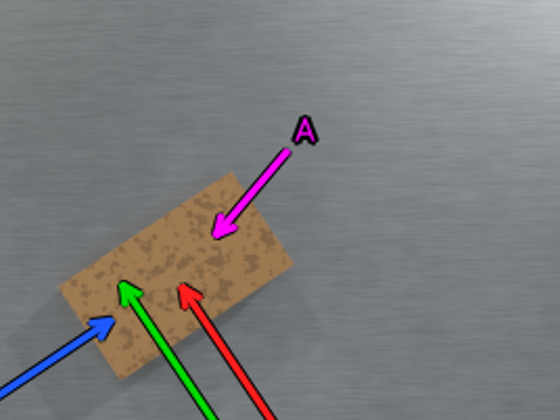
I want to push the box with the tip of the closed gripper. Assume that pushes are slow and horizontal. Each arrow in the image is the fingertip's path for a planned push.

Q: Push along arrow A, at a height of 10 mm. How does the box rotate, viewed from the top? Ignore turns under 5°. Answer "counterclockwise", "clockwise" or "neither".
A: neither
